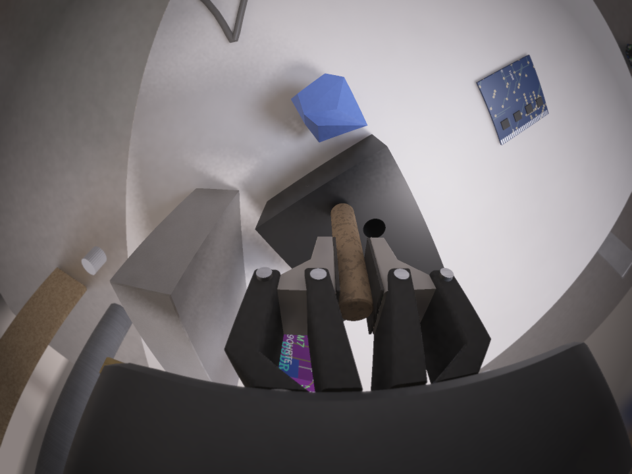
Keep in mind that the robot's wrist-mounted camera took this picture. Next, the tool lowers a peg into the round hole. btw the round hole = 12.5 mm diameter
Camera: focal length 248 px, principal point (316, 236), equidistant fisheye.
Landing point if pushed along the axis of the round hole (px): (341, 210)
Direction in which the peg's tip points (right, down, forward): [0.01, -0.58, 0.81]
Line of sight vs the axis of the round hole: 33.0°
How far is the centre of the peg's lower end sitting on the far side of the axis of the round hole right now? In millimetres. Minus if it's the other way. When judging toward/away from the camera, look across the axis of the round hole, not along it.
-16.1
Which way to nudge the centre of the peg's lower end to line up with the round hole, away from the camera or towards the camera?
Away
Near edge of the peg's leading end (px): (339, 204)
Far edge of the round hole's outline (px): (376, 238)
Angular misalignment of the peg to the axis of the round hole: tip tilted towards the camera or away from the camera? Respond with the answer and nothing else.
Towards
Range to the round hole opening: 13.4 cm
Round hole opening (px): (374, 228)
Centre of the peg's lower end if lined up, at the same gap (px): (375, 231)
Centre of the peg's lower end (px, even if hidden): (342, 213)
